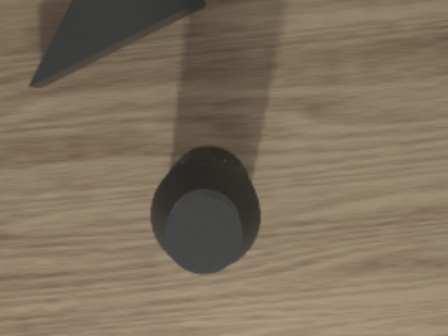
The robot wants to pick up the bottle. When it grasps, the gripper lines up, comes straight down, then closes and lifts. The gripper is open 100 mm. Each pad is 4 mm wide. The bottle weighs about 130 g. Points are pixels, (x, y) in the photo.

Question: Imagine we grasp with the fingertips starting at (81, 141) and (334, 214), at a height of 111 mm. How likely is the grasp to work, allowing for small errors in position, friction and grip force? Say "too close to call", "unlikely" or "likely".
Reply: unlikely
